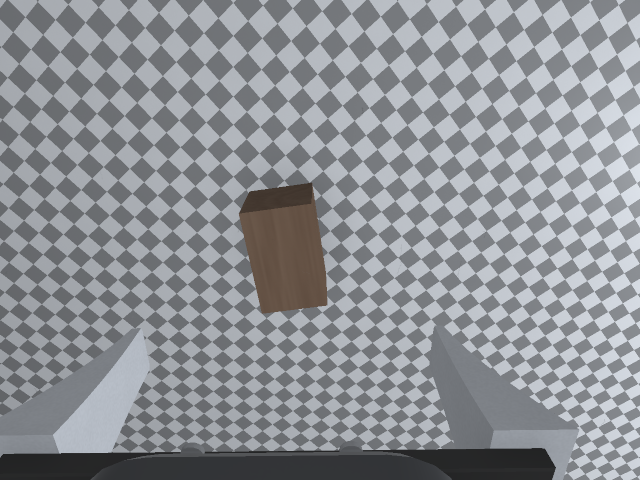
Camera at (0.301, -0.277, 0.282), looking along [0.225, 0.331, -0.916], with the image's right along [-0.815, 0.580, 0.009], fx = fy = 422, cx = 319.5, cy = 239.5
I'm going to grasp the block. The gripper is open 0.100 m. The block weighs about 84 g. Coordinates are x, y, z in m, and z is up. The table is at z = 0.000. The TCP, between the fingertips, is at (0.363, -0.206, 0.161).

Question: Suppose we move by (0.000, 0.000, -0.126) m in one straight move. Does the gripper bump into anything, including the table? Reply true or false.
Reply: false
